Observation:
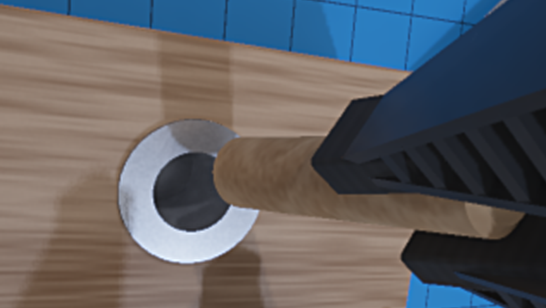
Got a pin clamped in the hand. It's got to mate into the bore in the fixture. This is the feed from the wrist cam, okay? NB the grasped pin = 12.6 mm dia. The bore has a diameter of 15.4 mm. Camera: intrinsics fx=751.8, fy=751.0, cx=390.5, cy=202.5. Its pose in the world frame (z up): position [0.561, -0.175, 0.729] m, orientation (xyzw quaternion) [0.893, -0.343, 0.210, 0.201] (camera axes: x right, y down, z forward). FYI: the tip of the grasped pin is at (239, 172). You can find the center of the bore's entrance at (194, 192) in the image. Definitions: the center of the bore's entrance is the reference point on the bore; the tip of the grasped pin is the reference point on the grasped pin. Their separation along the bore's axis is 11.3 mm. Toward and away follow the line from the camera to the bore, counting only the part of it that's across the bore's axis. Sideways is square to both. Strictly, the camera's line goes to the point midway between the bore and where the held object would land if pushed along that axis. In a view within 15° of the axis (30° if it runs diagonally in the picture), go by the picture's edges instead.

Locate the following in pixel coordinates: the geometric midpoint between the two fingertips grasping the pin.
(389, 195)

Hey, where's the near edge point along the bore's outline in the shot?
(159, 172)

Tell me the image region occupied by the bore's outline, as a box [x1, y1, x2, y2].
[152, 151, 233, 231]

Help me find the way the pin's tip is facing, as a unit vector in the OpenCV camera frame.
[-0.69, -0.06, 0.72]

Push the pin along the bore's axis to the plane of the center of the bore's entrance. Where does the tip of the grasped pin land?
(219, 161)

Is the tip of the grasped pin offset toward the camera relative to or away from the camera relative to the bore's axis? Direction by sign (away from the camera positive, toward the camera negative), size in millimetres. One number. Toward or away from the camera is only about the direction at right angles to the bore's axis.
1

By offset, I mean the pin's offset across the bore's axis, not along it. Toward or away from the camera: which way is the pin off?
Away from the camera

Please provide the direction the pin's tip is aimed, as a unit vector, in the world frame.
[-0.25, 0.04, -0.97]

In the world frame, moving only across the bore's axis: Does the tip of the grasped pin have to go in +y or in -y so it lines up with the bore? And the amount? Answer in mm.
1 mm -y

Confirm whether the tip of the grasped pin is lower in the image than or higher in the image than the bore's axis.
Higher

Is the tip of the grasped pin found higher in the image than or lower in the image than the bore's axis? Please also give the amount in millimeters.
7 mm higher

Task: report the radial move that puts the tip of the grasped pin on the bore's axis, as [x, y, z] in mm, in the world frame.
[-7.3, -1.2, 0.0]

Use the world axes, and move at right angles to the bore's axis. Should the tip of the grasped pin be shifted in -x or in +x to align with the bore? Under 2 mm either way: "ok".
-x

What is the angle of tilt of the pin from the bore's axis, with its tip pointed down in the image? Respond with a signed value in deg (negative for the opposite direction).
13

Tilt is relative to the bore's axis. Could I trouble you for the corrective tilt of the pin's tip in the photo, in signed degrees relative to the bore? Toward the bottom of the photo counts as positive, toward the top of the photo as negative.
-13°

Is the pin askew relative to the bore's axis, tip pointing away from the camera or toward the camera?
Toward

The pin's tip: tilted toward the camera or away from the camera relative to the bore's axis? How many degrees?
6° toward
